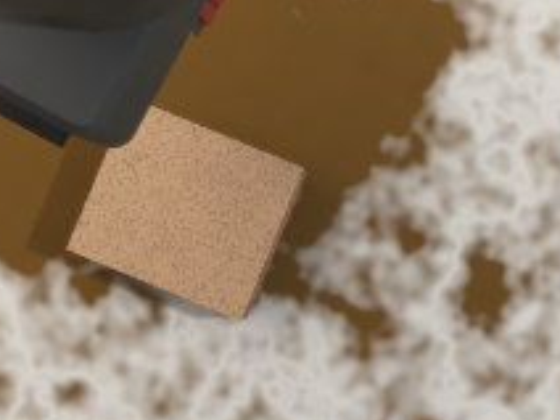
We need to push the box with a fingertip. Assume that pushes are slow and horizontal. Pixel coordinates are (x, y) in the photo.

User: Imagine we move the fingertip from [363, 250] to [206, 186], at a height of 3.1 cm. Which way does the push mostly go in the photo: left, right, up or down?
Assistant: left

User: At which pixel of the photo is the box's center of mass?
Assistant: [190, 209]

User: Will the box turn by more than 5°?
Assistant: Yes.
